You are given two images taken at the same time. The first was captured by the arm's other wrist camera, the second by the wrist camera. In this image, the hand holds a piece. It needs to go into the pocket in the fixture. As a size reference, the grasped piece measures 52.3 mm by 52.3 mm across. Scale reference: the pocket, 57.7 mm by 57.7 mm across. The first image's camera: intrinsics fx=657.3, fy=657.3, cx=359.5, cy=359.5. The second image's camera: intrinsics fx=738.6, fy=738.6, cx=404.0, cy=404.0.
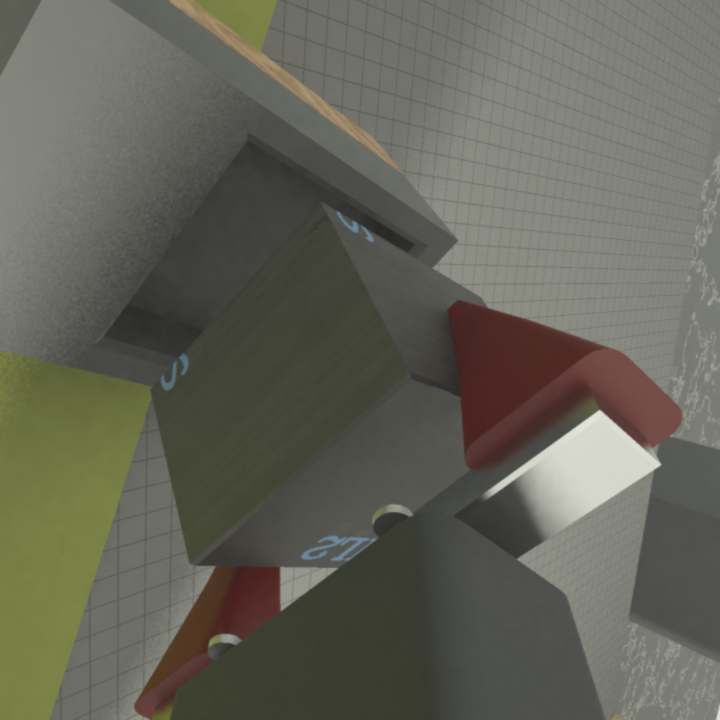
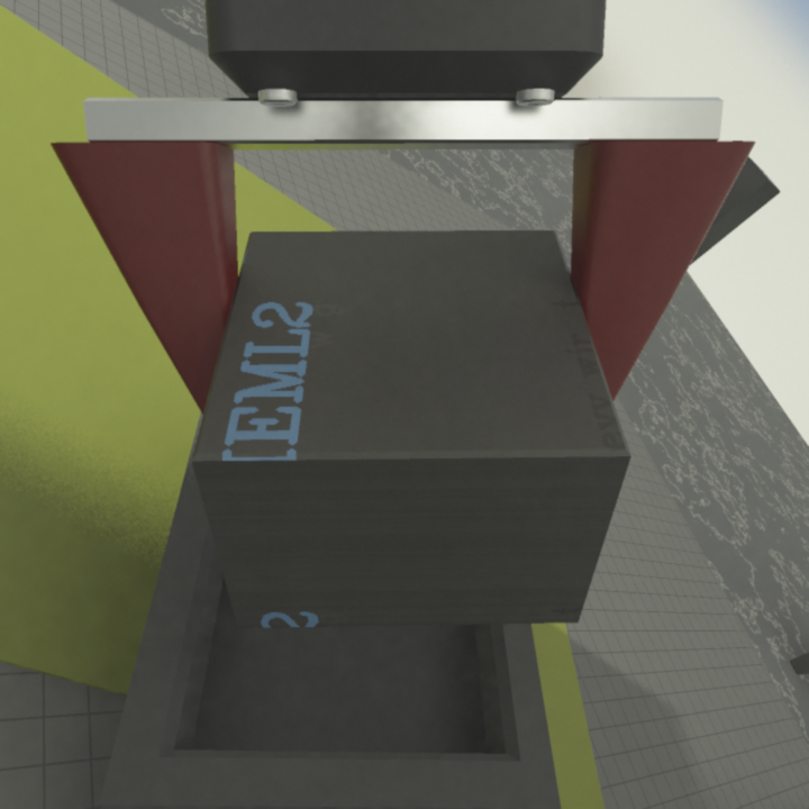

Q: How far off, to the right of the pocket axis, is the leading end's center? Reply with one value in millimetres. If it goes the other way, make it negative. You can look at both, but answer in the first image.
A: 5.8
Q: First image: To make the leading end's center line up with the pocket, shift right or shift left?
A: left
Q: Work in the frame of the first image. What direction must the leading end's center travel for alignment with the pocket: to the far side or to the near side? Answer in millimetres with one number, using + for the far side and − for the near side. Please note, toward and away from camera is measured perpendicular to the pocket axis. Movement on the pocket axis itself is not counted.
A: 8.3
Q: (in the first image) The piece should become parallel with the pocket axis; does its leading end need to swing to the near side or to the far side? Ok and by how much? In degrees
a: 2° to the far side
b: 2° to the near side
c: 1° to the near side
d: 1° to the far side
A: a
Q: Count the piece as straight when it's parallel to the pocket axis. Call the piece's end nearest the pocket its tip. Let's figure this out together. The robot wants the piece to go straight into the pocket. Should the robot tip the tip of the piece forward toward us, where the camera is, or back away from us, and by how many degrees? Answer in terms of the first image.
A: Back away from us, 2 degrees.
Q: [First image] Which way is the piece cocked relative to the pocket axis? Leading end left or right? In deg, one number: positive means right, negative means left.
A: 4
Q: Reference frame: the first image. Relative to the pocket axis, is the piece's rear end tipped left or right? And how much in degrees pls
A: left, 4°
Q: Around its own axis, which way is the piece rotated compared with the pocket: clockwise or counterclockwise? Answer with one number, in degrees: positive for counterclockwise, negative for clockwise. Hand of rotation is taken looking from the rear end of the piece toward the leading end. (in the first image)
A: 0
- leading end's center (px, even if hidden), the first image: [324, 338]
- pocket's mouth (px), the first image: [271, 292]
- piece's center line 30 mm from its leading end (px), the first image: [376, 455]
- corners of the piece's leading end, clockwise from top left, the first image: [319, 203], [476, 296], [328, 427], [154, 385]
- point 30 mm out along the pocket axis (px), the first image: [316, 378]
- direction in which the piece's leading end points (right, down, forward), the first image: [-0.35, -0.75, 0.56]
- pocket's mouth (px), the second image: [348, 600]
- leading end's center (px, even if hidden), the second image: [405, 496]
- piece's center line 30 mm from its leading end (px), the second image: [406, 369]
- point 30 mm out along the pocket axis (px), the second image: [354, 505]
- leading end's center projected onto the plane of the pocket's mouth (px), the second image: [393, 583]
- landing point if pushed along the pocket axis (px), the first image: [281, 259]
